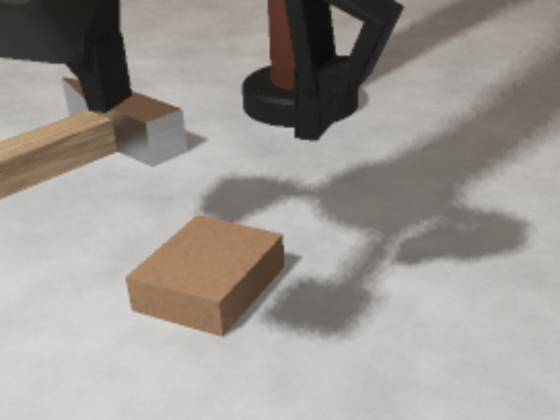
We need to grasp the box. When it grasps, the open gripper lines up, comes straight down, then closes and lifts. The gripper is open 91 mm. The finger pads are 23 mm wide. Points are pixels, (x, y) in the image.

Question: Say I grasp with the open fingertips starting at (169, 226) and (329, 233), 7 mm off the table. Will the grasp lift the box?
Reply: No
